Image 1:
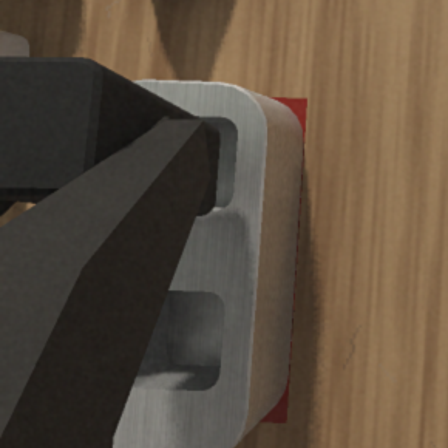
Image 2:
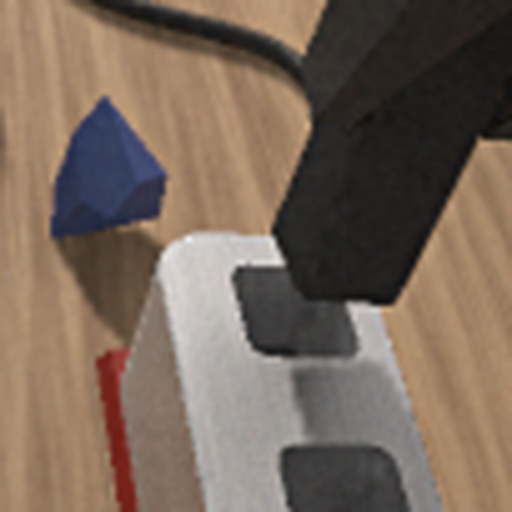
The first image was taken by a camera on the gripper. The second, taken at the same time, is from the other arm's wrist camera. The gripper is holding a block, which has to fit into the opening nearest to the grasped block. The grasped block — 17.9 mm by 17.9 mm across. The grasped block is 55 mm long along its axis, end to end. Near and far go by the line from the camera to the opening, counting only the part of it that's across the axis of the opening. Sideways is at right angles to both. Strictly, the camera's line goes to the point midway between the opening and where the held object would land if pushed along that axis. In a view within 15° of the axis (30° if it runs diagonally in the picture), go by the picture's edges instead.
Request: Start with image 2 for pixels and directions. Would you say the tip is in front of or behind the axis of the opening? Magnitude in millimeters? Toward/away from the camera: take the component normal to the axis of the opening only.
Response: in front, 0.5 mm

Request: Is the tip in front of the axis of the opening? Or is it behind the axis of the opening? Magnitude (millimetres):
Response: in front, 0.5 mm

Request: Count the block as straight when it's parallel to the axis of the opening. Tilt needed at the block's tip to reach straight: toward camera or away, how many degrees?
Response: Away, 6°

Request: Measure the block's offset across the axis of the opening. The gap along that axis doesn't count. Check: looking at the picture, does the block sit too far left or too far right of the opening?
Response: Too far right

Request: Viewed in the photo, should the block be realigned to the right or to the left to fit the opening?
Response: Left

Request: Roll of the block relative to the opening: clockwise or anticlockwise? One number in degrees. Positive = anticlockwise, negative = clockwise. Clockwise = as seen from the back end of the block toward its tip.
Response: +2
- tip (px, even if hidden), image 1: [172, 169]
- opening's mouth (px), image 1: [189, 162]
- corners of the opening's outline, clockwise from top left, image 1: [146, 114], [239, 117], [232, 211], [138, 208]
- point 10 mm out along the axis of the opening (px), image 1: [169, 161]
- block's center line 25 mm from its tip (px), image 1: [119, 153]
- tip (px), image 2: [332, 267]
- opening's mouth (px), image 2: [295, 310]
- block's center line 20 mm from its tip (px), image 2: [378, 166]
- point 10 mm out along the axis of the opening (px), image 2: [314, 269]
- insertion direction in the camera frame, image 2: [-0.13, 0.57, 0.81]
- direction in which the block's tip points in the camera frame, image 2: [-0.18, 0.64, 0.74]
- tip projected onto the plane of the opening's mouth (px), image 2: [307, 319]
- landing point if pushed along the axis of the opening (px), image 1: [196, 170]

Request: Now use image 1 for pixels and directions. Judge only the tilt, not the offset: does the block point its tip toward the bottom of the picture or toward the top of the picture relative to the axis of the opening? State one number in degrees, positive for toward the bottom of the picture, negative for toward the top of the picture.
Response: +5

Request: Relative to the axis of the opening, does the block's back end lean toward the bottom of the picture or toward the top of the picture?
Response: up

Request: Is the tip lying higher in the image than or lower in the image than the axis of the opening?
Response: lower

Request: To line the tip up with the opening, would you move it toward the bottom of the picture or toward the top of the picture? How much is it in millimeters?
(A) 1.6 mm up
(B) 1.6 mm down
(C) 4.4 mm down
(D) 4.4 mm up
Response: A

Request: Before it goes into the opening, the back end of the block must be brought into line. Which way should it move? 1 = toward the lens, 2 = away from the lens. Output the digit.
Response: 2

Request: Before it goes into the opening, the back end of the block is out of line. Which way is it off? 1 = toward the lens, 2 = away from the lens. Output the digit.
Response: 1
